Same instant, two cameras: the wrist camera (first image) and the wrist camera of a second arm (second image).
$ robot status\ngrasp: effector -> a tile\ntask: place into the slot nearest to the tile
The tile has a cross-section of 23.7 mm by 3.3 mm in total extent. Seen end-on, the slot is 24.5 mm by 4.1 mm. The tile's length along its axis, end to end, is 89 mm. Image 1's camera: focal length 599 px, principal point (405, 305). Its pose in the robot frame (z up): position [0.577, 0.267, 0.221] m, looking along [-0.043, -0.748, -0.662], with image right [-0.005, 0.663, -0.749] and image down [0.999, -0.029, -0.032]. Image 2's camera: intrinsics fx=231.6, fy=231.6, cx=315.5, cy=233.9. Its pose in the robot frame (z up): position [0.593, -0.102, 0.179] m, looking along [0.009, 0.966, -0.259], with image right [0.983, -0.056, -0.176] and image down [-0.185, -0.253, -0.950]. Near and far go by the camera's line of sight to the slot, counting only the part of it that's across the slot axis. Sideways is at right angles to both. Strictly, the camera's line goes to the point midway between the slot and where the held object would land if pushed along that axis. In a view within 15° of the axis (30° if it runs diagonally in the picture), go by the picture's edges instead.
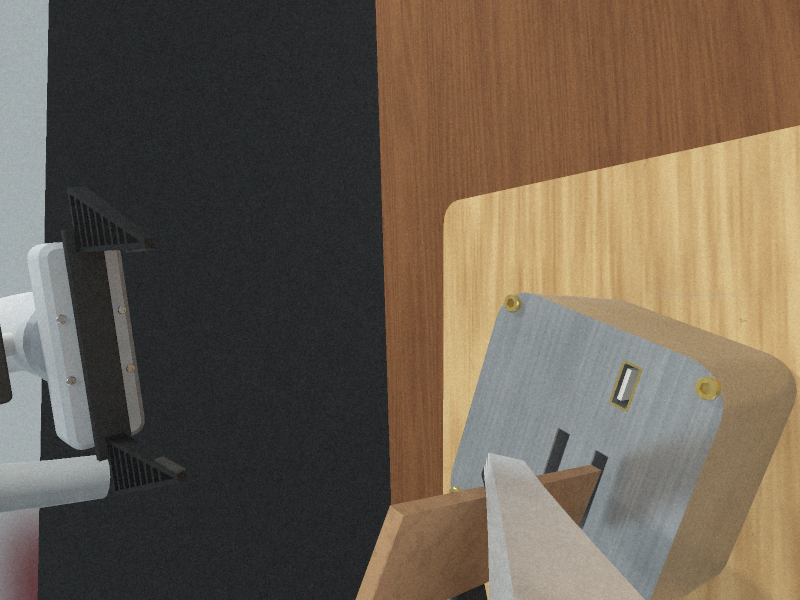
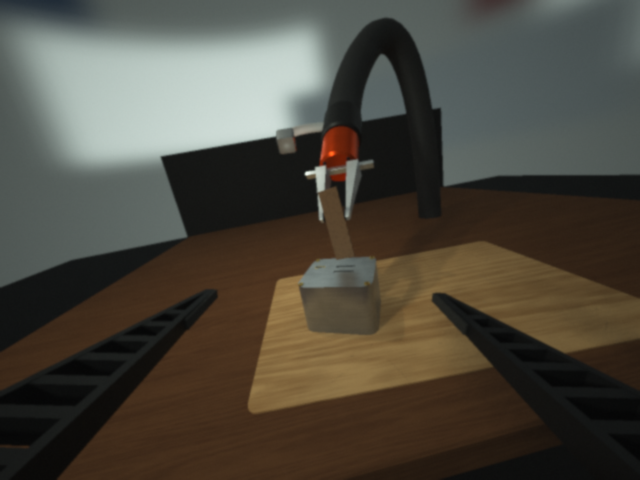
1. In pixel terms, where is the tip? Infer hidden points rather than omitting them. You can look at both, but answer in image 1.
(581, 505)
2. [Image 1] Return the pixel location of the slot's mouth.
(588, 490)
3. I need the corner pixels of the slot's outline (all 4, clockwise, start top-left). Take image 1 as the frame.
(595, 450), (607, 457), (581, 529), (570, 521)
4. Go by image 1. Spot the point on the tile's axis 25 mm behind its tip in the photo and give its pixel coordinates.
(541, 518)
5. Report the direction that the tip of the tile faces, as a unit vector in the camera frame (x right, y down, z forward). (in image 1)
[0.63, 0.13, 0.77]
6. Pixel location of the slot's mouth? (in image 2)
(345, 266)
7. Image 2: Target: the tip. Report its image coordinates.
(345, 258)
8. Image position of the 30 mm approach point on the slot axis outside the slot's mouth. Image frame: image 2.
(342, 243)
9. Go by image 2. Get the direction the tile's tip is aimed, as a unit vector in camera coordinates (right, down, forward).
[0.27, 0.96, 0.10]
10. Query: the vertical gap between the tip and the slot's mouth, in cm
0.93
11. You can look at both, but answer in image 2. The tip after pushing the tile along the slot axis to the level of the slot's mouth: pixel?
(346, 264)
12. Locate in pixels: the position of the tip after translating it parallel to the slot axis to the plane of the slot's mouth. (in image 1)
(598, 499)
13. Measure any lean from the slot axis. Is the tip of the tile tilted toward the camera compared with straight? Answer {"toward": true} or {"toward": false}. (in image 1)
{"toward": false}
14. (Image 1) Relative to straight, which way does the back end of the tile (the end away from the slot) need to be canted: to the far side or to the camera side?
Far side
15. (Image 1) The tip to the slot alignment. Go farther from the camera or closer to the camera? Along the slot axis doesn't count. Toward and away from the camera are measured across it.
farther
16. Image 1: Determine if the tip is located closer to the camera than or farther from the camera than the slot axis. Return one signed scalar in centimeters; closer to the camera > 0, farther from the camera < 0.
+0.22
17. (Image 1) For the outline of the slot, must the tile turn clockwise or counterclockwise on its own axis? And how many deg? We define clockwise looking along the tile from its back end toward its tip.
0 degrees
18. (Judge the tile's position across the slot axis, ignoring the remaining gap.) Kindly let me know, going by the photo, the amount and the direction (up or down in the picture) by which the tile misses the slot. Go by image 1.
Down, 3.1 mm
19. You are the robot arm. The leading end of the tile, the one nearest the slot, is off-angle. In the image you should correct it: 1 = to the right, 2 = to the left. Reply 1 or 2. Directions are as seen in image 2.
2
